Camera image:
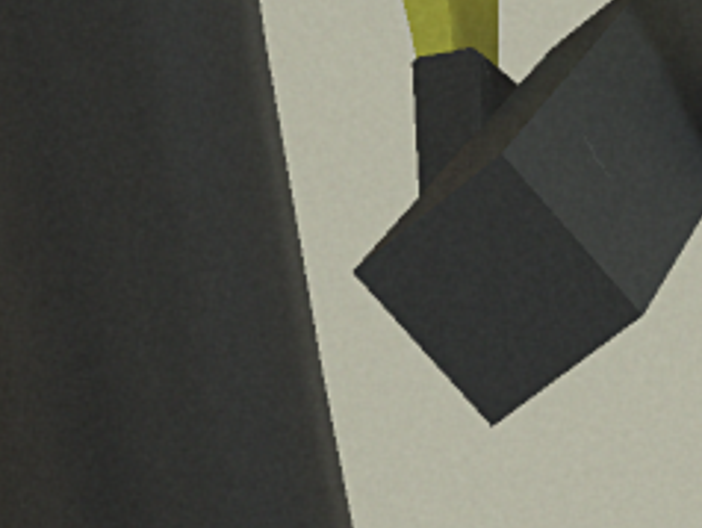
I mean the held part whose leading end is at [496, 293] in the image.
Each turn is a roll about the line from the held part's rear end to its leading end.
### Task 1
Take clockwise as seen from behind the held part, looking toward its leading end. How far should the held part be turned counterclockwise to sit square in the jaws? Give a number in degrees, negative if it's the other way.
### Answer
27.9
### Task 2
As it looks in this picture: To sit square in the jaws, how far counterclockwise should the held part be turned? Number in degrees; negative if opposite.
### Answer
-27.9
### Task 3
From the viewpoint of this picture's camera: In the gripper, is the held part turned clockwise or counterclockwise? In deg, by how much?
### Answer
counterclockwise, 27.9°
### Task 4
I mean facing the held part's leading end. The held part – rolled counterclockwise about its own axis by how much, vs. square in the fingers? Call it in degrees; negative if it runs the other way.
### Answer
27.9
